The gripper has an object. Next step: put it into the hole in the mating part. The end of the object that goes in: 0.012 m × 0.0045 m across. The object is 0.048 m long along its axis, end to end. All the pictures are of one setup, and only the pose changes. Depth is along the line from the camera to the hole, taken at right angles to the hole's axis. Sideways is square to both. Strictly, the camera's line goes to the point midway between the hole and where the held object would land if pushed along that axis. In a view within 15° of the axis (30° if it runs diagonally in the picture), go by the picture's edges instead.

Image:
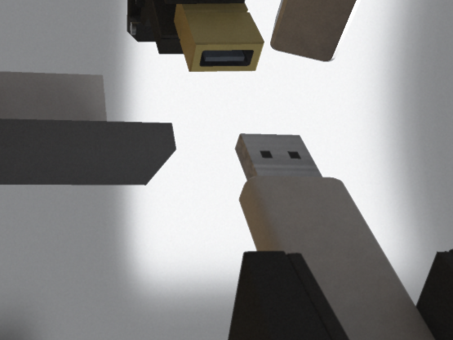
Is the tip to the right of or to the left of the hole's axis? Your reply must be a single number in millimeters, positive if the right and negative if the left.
1.3
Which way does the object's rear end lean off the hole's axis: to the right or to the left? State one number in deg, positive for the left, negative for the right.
-2
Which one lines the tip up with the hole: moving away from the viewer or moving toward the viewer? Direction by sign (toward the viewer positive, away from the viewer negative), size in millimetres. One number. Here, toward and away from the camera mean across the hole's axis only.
-2.5
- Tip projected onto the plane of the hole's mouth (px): (228, 49)
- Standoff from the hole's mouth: 29.3 mm

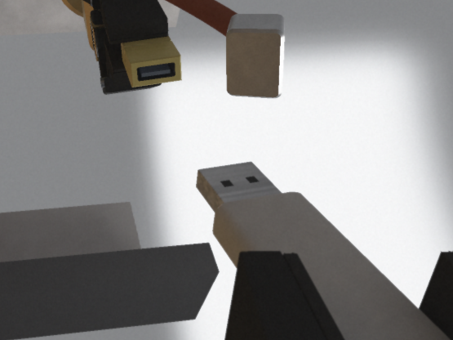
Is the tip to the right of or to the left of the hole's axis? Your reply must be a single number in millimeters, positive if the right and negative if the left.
3.6
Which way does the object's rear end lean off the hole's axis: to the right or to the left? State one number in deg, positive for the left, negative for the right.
-9
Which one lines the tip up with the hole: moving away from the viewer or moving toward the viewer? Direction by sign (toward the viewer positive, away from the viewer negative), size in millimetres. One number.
-7.8
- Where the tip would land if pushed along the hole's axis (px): (156, 47)
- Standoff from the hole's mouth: 66.3 mm

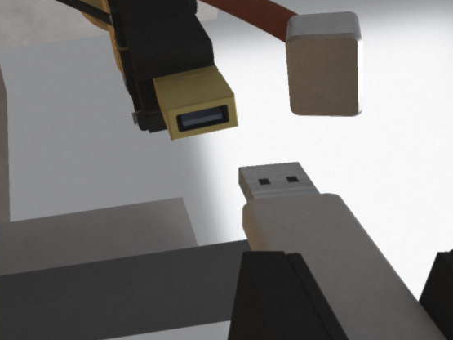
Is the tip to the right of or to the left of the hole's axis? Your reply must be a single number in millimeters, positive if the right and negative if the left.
6.9
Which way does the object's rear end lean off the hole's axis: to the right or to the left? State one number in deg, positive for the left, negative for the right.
1
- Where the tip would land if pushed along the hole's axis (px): (234, 116)
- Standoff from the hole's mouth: 22.4 mm

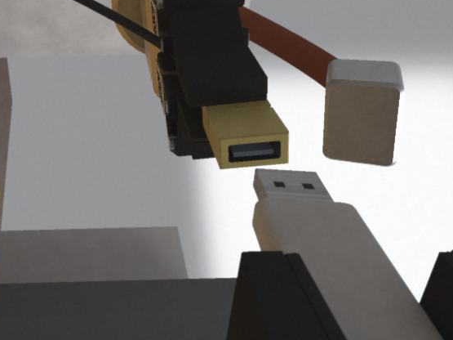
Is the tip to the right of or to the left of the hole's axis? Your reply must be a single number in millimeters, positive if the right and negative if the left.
2.8
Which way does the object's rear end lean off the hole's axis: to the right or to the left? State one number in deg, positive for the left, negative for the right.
2
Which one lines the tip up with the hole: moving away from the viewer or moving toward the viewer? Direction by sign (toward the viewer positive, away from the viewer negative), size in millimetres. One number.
-6.5
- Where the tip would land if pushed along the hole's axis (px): (254, 126)
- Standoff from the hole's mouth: 20.9 mm

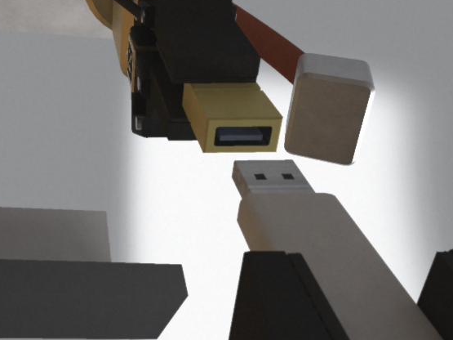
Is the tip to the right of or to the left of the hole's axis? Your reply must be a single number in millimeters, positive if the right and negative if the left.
0.0
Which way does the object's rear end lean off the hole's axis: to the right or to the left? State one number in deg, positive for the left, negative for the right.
0
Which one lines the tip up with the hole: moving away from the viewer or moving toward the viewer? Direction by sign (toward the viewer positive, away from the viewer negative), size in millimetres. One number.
0.0
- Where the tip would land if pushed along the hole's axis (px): (242, 136)
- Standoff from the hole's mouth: 11.8 mm

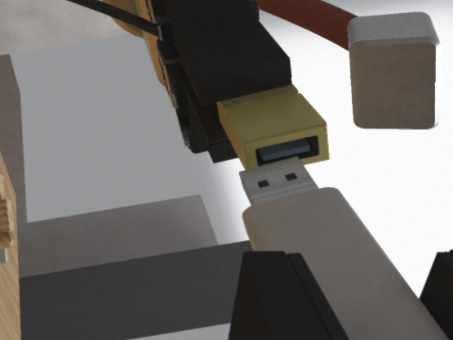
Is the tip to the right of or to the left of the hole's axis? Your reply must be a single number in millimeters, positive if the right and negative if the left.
-5.1
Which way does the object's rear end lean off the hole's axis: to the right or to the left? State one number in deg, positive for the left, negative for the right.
1
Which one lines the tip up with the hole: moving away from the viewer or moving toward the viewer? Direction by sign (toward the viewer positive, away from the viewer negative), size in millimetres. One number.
0.2
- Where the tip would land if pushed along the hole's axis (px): (265, 164)
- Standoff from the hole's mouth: 2.6 mm

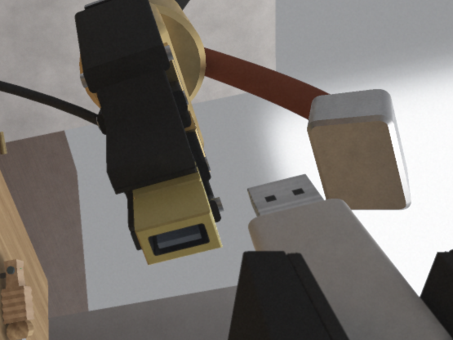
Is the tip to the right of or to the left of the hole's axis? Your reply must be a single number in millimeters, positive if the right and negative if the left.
23.1
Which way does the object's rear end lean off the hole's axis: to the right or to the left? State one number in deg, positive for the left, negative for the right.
0
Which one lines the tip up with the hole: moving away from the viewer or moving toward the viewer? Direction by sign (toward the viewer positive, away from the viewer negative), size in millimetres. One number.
-5.3
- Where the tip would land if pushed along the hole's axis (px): (278, 189)
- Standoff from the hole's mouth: 0.2 mm

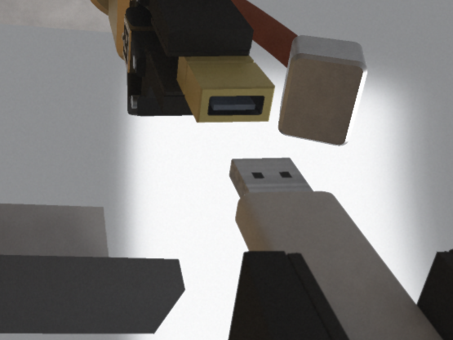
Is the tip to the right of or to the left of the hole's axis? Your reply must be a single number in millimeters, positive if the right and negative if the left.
-2.5
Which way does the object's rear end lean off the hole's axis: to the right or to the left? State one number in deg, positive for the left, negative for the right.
0
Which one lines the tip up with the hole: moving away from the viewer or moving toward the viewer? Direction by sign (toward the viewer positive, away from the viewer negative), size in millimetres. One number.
4.0
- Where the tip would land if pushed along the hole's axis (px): (233, 123)
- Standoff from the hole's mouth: 16.4 mm
